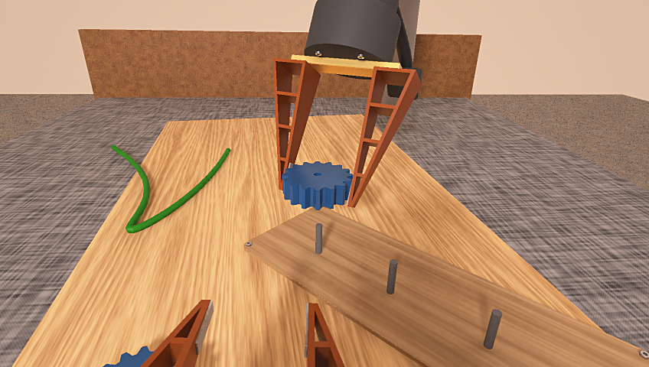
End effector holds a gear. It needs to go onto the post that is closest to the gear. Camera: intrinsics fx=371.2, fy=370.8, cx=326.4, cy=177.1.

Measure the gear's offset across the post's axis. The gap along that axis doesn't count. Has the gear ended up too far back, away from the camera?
No
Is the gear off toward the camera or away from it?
toward
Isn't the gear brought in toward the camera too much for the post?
Yes
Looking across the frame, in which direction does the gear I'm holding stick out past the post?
To the left.
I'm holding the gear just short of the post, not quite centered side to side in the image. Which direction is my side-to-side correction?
Rightward.
